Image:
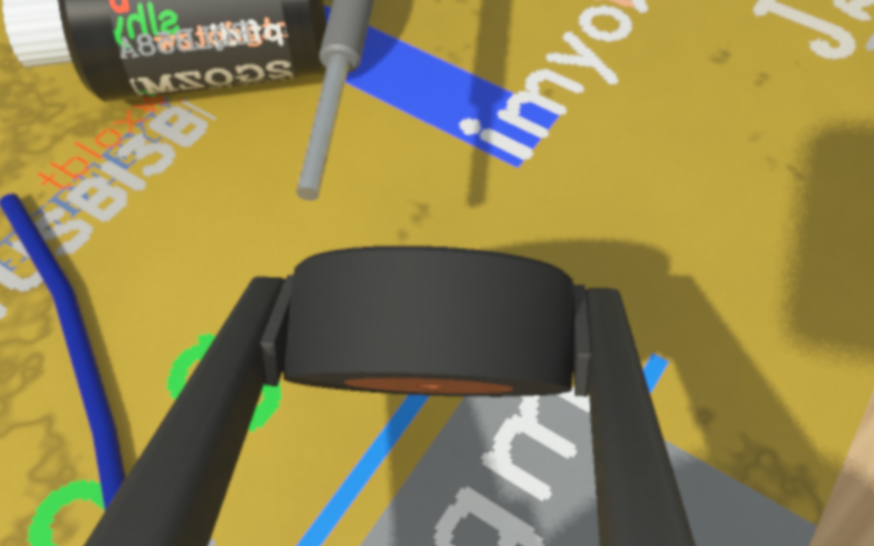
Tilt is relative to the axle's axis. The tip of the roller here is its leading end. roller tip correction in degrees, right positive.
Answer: 6

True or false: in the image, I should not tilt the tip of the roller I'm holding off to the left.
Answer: True

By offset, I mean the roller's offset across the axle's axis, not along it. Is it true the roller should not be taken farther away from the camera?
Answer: Yes

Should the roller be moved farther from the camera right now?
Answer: No

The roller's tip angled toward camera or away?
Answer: toward

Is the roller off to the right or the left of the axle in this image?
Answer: The right
